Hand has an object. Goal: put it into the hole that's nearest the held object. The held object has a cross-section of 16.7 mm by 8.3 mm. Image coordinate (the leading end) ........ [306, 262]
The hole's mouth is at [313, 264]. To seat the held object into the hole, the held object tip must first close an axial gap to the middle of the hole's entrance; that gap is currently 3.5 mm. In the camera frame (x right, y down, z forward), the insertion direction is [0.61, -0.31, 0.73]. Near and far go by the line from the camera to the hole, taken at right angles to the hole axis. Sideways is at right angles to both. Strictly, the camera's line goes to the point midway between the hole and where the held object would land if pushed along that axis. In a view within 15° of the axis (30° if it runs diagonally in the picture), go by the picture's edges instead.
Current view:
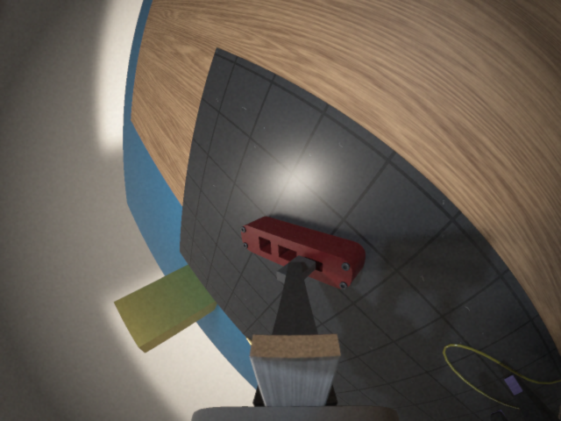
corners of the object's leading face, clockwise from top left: [298, 255], [315, 261], [315, 269], [298, 262]
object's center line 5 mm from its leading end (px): [303, 265]
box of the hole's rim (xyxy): [304, 256, 323, 272]
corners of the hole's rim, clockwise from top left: [304, 256], [323, 263], [322, 272], [304, 265]
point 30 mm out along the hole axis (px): [290, 284]
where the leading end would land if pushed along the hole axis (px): [309, 260]

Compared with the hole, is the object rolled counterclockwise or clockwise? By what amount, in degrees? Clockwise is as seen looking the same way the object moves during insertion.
clockwise, 1°

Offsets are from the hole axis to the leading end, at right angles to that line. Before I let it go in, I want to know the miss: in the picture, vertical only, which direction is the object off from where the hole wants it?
Up
